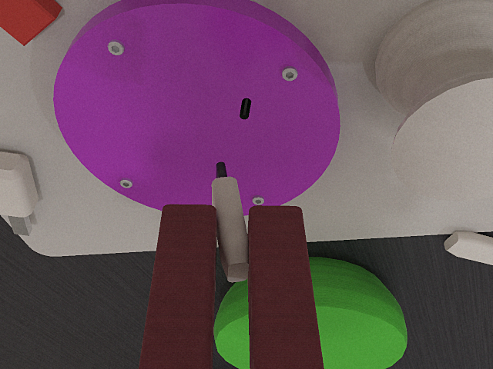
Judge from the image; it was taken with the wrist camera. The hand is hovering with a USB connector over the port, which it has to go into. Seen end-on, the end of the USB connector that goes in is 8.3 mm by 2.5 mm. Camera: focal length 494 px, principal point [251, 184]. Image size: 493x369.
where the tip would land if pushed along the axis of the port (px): [227, 110]

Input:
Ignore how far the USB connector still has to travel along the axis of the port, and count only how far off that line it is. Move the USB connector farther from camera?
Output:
No

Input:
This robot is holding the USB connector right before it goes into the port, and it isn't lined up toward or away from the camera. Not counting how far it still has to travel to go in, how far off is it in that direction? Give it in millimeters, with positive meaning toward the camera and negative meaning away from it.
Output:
-1.2 mm

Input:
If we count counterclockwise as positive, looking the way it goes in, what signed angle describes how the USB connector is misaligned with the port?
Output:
5°
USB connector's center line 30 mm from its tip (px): [236, 266]
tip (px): [220, 171]
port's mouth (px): [245, 109]
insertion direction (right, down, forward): [0.05, -0.76, 0.65]

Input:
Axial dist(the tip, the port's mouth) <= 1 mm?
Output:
no

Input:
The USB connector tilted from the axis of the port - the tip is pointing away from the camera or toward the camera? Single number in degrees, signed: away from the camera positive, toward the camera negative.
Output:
-2

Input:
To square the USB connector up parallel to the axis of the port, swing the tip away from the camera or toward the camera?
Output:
away

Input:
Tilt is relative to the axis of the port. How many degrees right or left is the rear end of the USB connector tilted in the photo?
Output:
13° right.

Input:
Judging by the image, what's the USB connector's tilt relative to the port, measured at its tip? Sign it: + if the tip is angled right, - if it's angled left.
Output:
-13°
